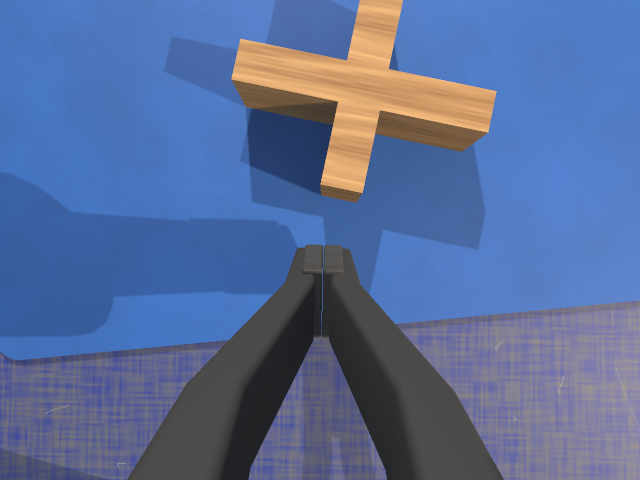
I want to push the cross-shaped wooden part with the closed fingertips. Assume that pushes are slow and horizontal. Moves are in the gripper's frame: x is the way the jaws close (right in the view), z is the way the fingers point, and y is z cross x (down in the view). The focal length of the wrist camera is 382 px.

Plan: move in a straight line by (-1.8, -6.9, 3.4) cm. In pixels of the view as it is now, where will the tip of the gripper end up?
(279, 73)

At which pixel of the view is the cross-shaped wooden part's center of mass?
(359, 99)

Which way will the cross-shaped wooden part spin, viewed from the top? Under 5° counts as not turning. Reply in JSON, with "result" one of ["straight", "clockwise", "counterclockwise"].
{"result": "clockwise"}
